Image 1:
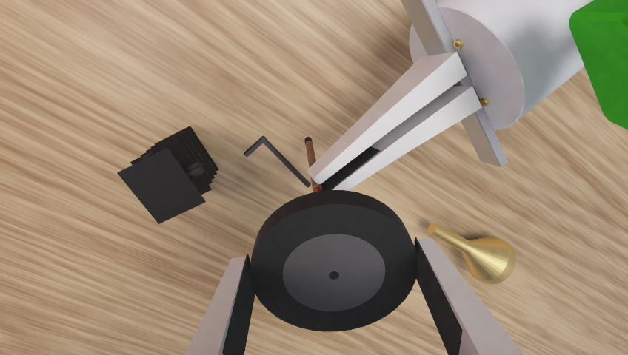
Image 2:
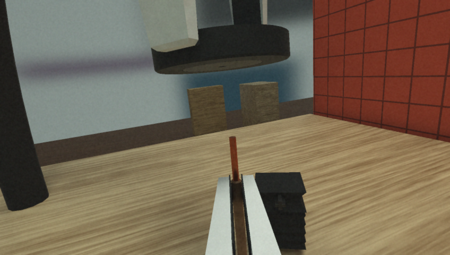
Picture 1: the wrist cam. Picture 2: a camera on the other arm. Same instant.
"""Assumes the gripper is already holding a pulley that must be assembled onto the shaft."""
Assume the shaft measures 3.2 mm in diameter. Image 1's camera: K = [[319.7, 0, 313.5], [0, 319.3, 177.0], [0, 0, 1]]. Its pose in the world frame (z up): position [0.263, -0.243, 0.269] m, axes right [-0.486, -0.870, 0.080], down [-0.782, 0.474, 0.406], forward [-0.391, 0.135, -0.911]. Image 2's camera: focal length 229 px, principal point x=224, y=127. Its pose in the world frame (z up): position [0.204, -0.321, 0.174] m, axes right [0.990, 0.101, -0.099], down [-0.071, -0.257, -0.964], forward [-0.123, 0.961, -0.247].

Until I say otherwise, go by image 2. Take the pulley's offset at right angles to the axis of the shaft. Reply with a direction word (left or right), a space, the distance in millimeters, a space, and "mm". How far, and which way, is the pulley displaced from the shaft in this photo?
left 1.7 mm
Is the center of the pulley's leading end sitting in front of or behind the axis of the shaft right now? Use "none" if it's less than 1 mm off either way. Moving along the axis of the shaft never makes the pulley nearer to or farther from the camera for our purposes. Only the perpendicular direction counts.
none
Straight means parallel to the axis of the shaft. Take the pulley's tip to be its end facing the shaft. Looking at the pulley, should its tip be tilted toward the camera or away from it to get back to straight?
away
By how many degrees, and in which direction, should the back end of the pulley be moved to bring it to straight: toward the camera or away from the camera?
4°, toward the camera
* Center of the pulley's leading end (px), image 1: x=331, y=256
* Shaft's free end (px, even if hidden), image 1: x=321, y=209
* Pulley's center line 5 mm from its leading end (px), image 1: x=333, y=266
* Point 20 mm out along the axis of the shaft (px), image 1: x=326, y=234
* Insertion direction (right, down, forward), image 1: [-0.07, -0.40, 0.91]
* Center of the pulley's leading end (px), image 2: x=222, y=66
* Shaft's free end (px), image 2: x=232, y=137
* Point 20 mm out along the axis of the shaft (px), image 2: x=228, y=93
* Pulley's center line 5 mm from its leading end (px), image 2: x=221, y=54
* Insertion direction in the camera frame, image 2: [0.09, 0.97, 0.25]
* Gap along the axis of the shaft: 31.8 mm
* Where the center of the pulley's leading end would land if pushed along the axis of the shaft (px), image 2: x=228, y=137
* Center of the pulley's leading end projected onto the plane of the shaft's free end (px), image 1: x=323, y=212
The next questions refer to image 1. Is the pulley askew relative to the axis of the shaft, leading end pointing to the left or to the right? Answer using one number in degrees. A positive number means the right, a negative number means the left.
3
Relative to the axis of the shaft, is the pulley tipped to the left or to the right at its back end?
Left
